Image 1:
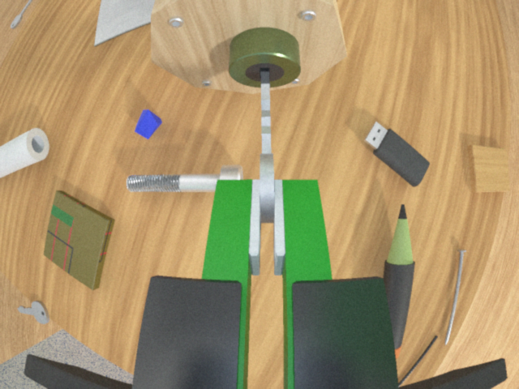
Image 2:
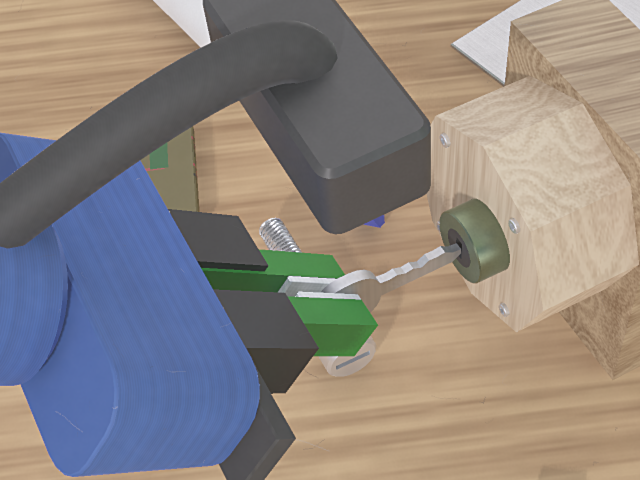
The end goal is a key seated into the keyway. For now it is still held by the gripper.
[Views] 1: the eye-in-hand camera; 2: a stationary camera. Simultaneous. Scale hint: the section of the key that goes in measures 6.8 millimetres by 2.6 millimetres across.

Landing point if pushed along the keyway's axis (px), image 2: [459, 248]
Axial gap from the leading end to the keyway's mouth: 0 mm
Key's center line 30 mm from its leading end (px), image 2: [371, 289]
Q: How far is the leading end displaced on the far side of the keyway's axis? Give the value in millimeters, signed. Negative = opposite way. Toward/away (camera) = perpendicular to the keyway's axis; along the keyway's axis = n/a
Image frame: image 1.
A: 0
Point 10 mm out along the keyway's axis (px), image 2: [430, 261]
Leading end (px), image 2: [458, 248]
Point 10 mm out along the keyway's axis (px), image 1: [265, 100]
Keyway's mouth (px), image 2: [458, 248]
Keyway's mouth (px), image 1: [264, 73]
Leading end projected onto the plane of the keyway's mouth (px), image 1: [264, 72]
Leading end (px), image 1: [264, 73]
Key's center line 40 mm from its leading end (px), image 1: [267, 195]
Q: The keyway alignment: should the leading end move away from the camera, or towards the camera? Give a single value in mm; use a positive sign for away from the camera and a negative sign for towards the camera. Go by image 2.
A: 0
